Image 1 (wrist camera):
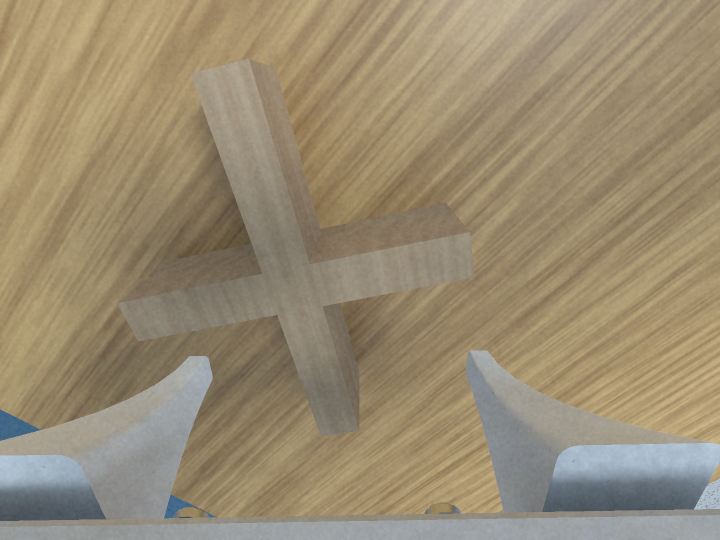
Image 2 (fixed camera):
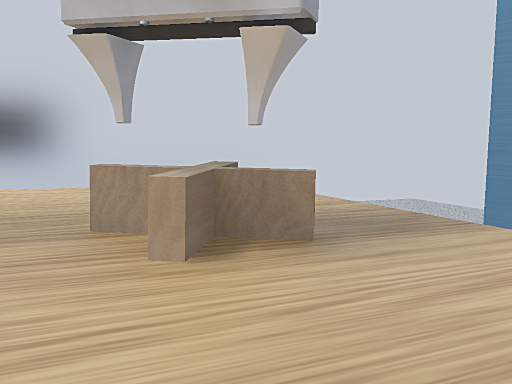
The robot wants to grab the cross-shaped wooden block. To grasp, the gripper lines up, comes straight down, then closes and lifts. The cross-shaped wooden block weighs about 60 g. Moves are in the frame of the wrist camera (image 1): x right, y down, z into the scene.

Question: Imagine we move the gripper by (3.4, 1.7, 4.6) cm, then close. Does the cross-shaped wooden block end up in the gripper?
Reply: No

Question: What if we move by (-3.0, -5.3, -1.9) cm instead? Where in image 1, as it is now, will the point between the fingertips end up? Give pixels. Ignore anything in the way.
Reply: (192, 140)

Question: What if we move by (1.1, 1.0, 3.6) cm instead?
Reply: (374, 367)
